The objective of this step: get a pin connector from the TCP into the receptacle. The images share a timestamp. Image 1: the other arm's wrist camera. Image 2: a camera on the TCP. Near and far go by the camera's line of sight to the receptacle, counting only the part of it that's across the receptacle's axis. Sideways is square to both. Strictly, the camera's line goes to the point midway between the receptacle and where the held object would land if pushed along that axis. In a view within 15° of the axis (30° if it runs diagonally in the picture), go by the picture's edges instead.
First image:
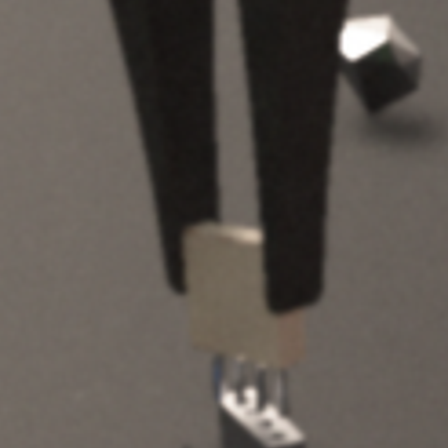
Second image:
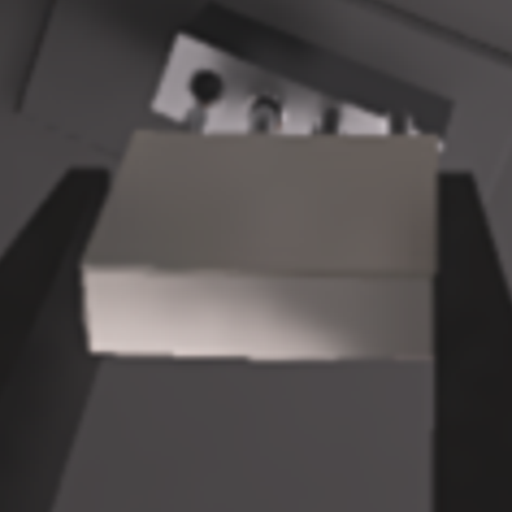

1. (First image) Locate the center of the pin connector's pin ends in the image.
(251, 407)
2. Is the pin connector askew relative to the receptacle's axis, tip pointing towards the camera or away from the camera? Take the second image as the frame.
towards
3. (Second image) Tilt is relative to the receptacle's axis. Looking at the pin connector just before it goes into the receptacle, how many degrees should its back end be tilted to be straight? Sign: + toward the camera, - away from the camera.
+2°
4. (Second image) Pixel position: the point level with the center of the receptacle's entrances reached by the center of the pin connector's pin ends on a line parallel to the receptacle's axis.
(302, 110)
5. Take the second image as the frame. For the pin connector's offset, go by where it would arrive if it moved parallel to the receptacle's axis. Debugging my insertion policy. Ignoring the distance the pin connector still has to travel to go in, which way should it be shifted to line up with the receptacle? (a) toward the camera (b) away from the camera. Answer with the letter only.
b
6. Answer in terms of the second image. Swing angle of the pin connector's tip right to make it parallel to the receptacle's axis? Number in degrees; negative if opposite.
+7
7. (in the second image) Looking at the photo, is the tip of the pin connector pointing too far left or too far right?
It's pointing too far left.
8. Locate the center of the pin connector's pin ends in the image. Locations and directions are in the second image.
(297, 118)
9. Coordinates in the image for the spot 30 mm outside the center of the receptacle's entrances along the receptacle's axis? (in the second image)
(207, 283)
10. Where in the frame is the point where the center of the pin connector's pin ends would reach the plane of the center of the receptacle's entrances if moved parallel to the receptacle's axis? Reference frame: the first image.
(252, 419)
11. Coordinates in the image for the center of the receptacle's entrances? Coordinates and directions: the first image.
(260, 417)
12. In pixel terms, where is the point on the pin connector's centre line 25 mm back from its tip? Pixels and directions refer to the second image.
(265, 277)
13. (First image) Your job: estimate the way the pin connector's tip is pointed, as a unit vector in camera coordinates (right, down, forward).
[0.05, 0.97, 0.24]
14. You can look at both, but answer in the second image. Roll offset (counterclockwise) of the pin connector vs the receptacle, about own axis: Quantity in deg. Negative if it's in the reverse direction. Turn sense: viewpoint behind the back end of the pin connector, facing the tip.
+21
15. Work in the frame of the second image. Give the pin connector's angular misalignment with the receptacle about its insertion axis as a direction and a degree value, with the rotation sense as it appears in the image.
anticlockwise 21 deg
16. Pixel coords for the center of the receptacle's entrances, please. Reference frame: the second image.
(295, 126)
